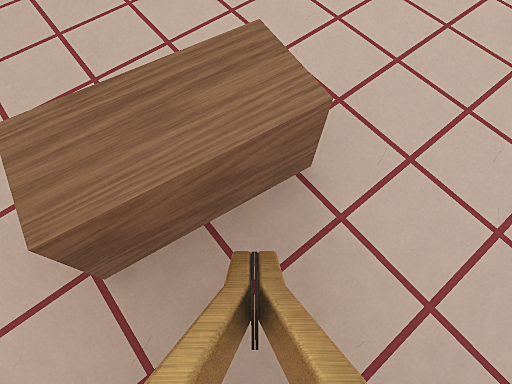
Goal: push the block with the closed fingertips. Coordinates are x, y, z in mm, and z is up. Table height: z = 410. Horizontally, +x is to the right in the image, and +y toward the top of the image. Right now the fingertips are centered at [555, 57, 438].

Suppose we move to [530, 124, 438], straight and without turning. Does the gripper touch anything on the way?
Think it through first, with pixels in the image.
Path of the gripper's tip: [254, 269] to [205, 133]
Height above the table: 28 mm to 28 mm
After 31 mm, a finger hits the block at [211, 185].
Answer: Yes.

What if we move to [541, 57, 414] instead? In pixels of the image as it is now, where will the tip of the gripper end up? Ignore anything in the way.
[224, 280]

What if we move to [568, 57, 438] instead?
[288, 269]

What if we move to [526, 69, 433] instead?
[189, 243]
